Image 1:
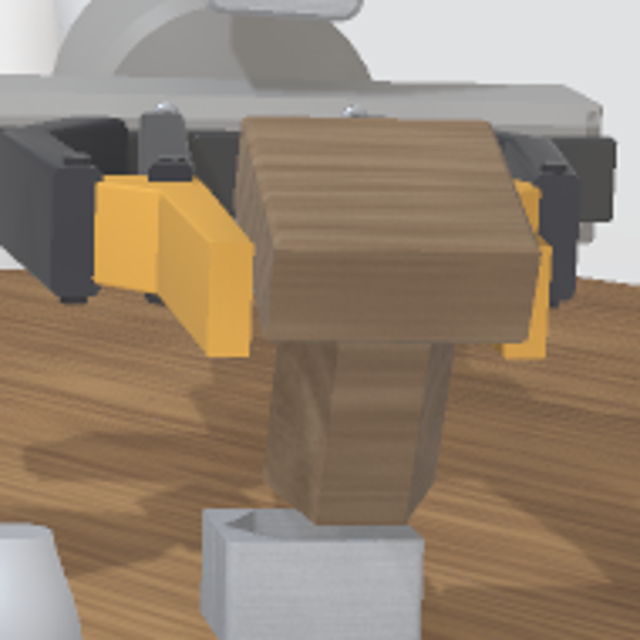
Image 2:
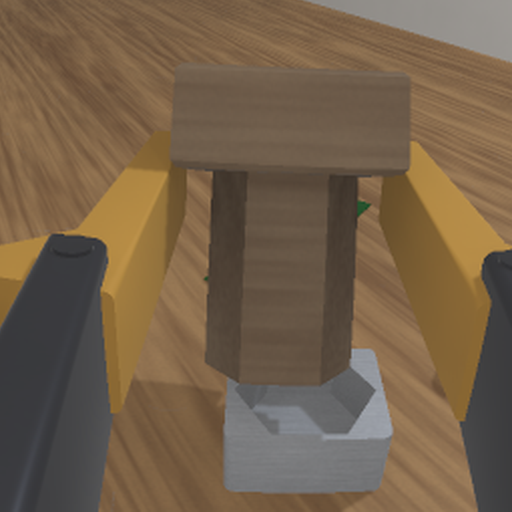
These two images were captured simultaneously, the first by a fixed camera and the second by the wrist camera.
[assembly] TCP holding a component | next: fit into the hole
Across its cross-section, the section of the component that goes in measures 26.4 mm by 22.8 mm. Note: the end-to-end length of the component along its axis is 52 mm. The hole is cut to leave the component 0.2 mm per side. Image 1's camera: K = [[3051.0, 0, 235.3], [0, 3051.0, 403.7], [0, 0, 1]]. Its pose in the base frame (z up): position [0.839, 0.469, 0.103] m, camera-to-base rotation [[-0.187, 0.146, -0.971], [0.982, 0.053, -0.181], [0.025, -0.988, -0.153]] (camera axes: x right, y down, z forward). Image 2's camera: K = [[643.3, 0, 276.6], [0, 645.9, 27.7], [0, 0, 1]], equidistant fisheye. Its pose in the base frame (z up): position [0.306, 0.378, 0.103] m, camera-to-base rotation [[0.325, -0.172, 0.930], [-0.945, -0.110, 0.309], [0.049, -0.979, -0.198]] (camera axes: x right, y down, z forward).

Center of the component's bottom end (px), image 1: (348, 480)
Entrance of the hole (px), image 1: (311, 524)
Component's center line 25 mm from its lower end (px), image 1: (367, 340)
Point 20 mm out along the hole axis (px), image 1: (315, 392)
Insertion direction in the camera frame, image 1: [-0.02, 0.99, 0.15]
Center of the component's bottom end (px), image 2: (277, 366)
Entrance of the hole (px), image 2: (306, 390)
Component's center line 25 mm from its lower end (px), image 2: (283, 233)
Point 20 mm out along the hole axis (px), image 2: (314, 308)
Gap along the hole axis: 6.6 mm
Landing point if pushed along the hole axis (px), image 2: (276, 391)
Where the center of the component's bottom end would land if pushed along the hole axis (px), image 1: (347, 523)
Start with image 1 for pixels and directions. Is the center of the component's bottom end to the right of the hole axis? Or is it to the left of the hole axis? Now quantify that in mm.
Right, 5.4 mm
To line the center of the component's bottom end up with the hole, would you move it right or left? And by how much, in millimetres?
Left, 5.4 mm
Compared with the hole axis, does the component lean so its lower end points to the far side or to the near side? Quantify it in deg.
Far side, 25°
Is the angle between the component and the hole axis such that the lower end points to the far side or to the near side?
Far side
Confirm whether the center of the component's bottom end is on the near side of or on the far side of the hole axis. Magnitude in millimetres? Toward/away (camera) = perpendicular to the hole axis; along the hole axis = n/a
Far side, 1.5 mm
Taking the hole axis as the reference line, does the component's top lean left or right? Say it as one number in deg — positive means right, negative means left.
+5
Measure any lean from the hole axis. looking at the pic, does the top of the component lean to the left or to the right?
right
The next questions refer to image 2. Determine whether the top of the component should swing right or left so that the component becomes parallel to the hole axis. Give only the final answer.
Right
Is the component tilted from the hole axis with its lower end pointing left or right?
Right
